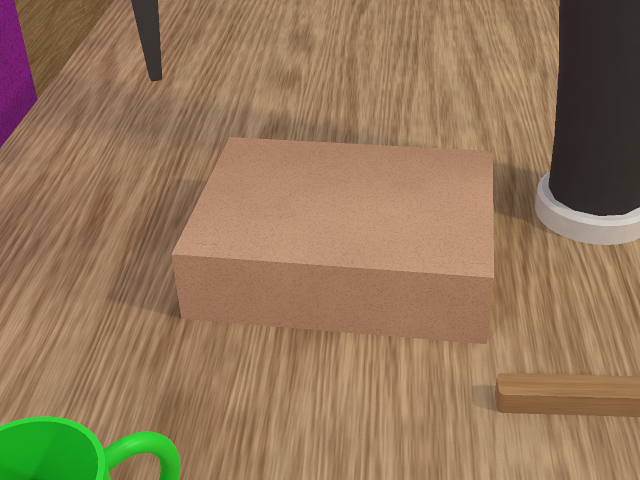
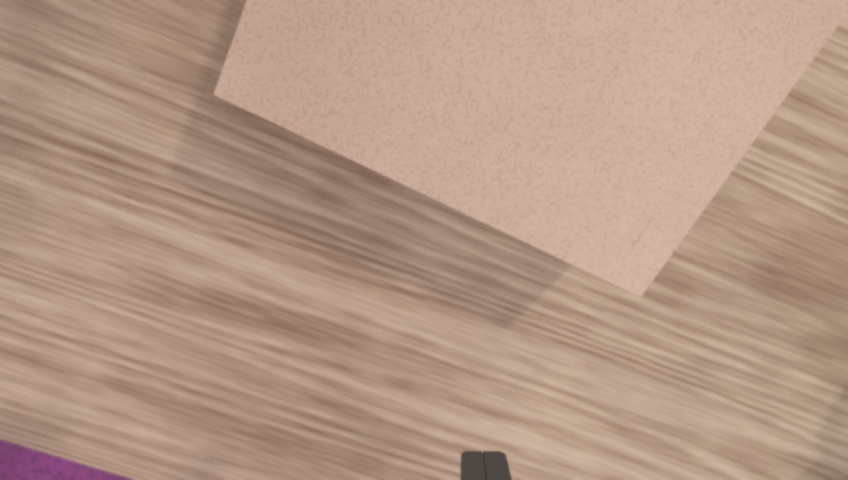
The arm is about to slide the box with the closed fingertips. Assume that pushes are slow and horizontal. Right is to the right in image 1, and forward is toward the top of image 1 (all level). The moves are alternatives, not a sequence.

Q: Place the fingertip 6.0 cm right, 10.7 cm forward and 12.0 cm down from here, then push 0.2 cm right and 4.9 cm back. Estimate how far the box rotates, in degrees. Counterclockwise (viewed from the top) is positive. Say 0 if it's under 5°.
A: 12

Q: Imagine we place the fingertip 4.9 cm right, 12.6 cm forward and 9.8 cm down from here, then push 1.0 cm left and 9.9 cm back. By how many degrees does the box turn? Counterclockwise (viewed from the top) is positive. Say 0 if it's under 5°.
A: 23

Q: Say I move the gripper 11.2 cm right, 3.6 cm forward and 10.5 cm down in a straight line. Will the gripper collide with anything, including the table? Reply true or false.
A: true

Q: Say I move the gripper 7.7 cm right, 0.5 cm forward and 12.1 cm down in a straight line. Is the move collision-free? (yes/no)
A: no

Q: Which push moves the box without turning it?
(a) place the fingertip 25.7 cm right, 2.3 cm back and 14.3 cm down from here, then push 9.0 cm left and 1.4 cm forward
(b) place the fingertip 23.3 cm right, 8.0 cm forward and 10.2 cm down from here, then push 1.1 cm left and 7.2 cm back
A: (a)
